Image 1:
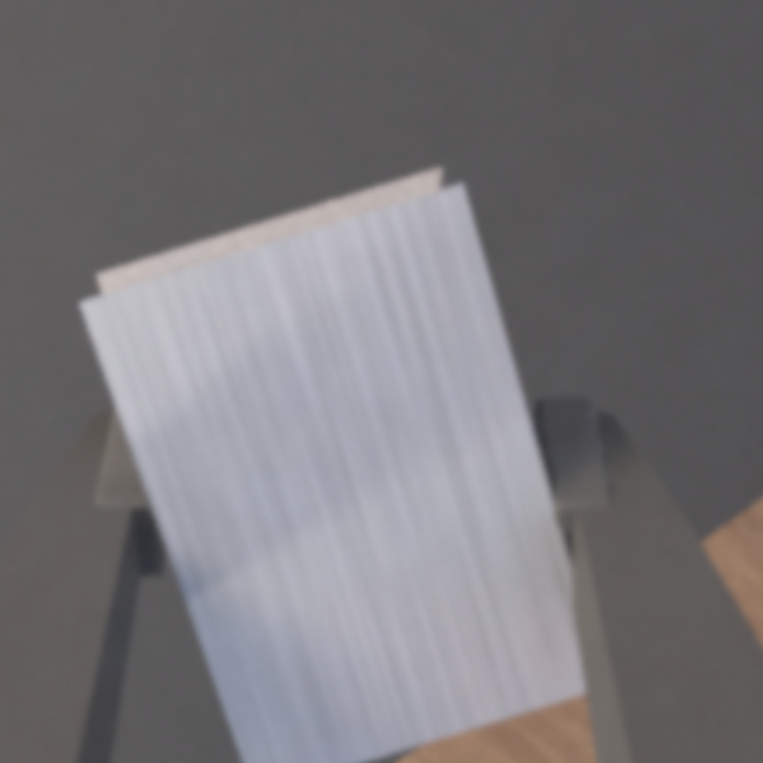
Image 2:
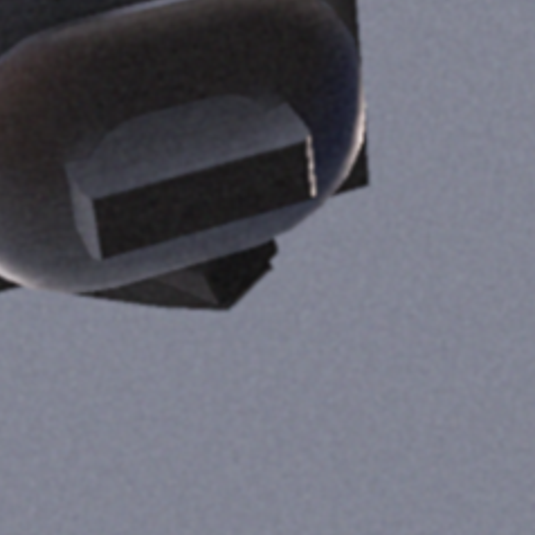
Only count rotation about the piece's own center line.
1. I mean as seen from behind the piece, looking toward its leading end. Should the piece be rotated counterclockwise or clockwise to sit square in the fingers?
Clockwise

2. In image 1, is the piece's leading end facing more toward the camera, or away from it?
Away

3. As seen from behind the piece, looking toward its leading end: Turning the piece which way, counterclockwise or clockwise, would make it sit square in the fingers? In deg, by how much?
Clockwise, 17°
